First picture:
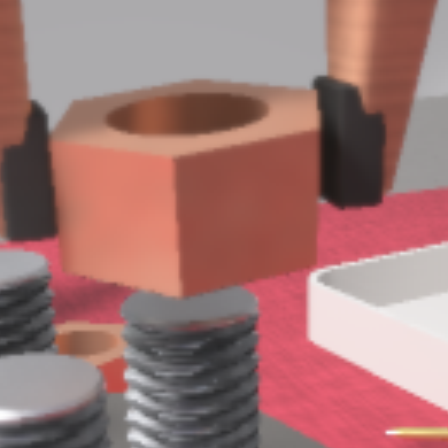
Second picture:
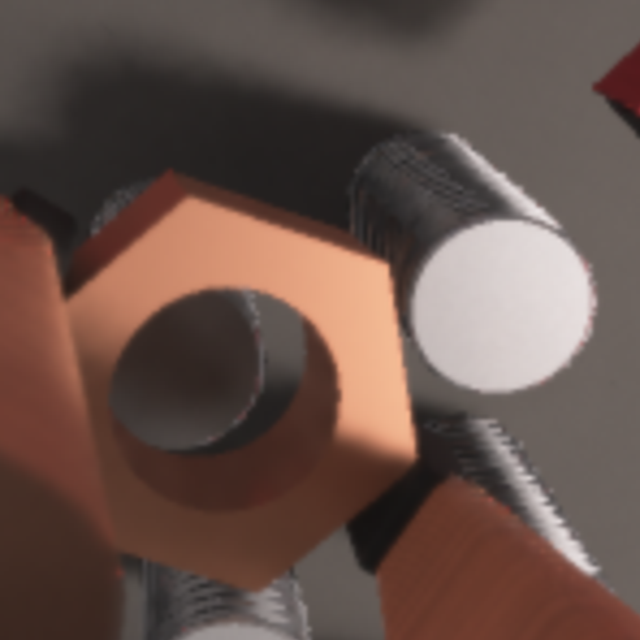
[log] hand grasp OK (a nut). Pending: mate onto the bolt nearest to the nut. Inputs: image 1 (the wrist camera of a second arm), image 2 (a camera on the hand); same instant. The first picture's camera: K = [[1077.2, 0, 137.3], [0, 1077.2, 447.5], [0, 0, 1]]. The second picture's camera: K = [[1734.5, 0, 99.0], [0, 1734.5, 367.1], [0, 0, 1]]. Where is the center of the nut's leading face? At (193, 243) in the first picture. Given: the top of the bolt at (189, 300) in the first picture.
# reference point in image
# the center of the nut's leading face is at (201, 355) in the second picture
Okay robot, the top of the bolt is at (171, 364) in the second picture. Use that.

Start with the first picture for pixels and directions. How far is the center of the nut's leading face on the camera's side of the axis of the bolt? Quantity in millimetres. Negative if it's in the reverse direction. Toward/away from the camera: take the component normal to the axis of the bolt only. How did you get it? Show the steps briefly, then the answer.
The first picture: leading end at (193, 243), bolt at (189, 300)
The second picture: leading end at (201, 355), bolt at (171, 364)
Let g be the gap along the axis, d the offset away from the first picture's camera, and s the offset to the right in the first picture
s ≈ 0.8 mm
In the first picture it looks 7.4 mm out along the axis: 0.95 g + 0.31 d = 7.4
In the second picture it looks 2.9 mm across the axis (right is positive): -0.77 d - 0.64 s = 2.9
Solving: g = 9.2 mm, d = -4.4 mm
=> 4.4
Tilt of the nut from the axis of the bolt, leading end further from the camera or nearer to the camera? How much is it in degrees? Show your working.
If it were straight, the nut would be seen about 75° from end-on
It's seen about 69° from end-on
Its tail end leans 75 - 69 = 6° nearer to the camera, so its leading end points further from the camera
=> 6° further
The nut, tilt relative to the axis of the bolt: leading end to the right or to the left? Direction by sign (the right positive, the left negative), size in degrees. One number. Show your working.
Leading end at (193, 243)
10 mm back along its center line: (189, 169)
If it were straight, that would be at (190, 167)
The difference has a component of 1.1 px to the left
At about 7.83 px/mm, that's 1.1 / 7.83 = 0.1 mm
Its tail end leans asin(0.1 / 10) = 1° that way, so its leading end points to the right
=> 1
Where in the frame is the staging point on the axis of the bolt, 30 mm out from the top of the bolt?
(180, 75)
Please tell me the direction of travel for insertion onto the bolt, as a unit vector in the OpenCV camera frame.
[0.06, 0.90, 0.43]
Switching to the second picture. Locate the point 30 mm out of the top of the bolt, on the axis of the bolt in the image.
(181, 468)
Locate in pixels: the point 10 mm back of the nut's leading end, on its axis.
(214, 381)
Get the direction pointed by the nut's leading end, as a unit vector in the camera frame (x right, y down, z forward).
[-0.07, -0.24, 0.97]
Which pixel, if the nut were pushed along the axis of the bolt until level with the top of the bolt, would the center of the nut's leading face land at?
(197, 329)
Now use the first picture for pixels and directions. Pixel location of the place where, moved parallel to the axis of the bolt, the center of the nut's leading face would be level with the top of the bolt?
(195, 310)
